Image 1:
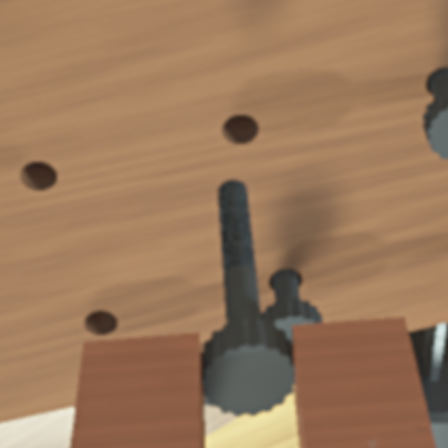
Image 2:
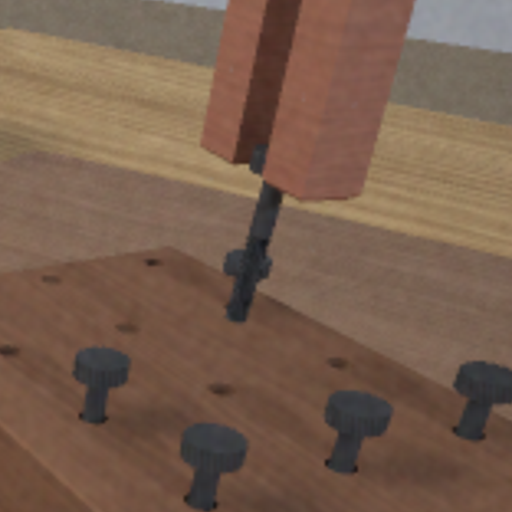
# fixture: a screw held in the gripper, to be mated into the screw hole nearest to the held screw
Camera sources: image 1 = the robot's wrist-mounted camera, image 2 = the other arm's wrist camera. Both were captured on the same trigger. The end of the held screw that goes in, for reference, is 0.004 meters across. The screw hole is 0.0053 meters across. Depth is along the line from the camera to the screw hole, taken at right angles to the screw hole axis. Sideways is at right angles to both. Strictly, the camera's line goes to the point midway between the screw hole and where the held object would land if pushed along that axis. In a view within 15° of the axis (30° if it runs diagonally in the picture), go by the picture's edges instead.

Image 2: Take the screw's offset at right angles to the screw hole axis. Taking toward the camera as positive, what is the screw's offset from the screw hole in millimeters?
-1.5 mm
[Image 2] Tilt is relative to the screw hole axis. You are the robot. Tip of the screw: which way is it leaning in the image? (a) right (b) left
b
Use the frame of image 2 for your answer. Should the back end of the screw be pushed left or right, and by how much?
Left, 3°
